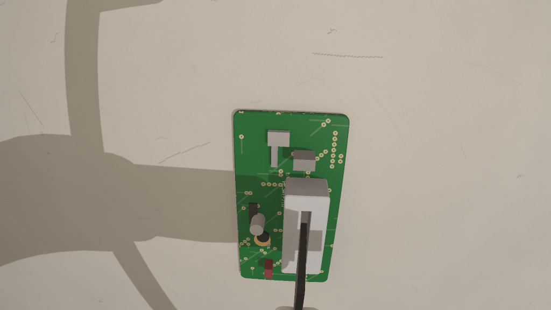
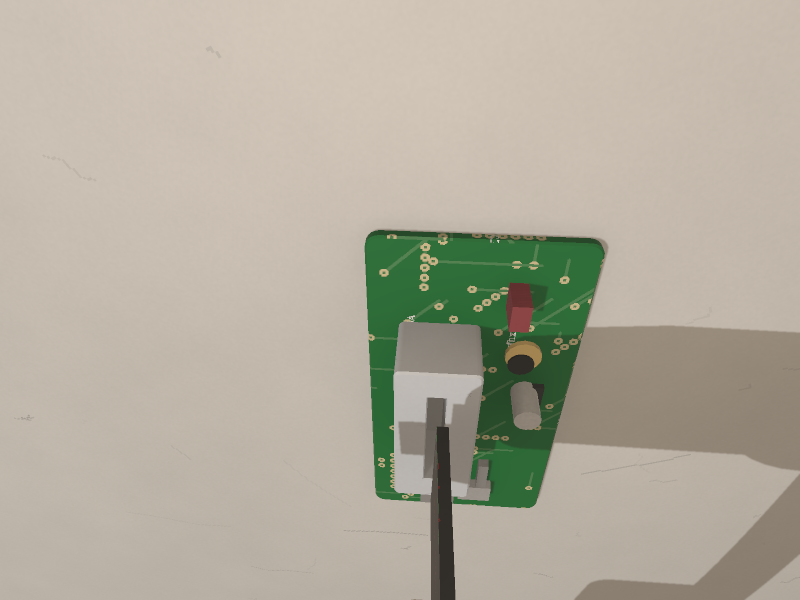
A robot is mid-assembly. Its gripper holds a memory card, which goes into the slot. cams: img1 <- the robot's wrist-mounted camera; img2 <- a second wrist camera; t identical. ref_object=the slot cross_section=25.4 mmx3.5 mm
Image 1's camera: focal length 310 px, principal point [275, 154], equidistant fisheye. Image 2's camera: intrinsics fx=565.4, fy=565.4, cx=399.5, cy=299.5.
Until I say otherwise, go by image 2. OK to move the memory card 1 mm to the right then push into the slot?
Not yet. That move goes the wrong way. Move the memory card 1 mm to the left. Then slide it straight in.

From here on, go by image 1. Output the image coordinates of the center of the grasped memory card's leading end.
[301, 249]

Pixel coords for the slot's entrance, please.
[303, 239]

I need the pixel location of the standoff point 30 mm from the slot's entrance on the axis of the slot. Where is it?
[304, 300]

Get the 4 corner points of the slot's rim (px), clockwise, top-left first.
[301, 211], [311, 211], [305, 263], [297, 263]

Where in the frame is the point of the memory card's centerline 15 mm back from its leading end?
[299, 278]

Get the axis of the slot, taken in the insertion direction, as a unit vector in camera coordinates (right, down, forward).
[0.07, -0.40, 0.92]

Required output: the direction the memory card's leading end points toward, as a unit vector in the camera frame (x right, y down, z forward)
[0.10, -0.39, 0.92]

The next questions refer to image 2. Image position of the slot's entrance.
[434, 441]

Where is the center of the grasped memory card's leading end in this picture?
[438, 466]

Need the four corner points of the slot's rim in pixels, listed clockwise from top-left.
[427, 398], [446, 399], [440, 479], [423, 478]

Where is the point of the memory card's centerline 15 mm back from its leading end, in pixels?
[440, 542]

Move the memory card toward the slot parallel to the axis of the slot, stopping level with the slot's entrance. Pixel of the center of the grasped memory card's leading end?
[439, 441]

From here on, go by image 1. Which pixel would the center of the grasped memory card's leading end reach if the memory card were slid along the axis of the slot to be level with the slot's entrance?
[301, 239]

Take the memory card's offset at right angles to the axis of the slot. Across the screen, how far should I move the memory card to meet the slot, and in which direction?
1 mm to the right
